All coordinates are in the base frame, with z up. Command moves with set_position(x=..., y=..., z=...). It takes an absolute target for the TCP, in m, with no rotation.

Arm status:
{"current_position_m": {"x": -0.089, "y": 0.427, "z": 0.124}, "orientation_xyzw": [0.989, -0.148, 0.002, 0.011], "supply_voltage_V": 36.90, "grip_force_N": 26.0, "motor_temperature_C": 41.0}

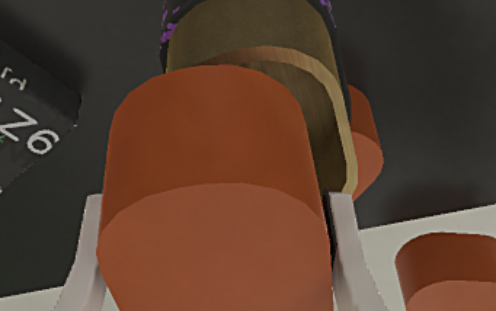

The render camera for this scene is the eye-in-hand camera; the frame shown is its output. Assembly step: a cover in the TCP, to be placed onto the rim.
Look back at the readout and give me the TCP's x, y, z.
{"x": -0.089, "y": 0.427, "z": 0.124}
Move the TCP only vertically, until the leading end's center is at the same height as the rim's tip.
set_position(x=-0.089, y=0.427, z=0.121)
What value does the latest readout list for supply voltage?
36.90 V
